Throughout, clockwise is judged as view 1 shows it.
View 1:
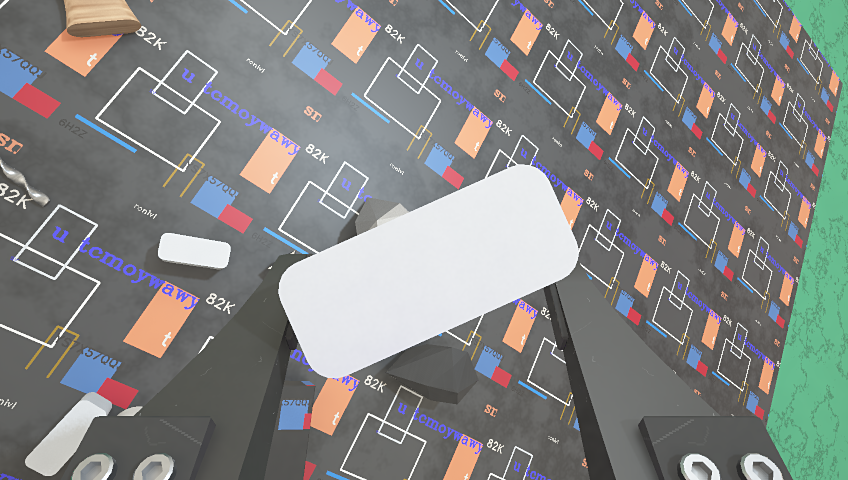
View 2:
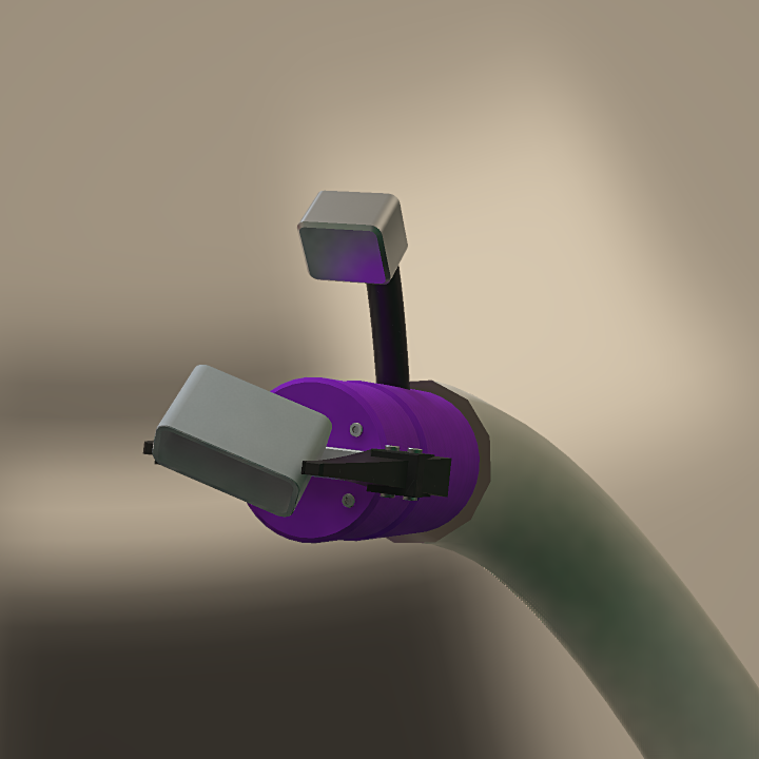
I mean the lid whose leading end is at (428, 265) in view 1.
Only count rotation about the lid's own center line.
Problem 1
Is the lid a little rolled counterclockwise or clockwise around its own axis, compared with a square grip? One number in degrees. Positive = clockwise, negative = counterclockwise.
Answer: -24
